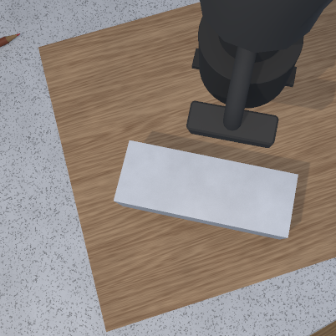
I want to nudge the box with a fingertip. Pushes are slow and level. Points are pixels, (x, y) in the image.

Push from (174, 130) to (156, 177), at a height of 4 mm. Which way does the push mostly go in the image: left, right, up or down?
down

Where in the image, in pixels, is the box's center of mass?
(206, 191)

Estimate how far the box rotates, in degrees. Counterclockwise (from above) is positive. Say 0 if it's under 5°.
17
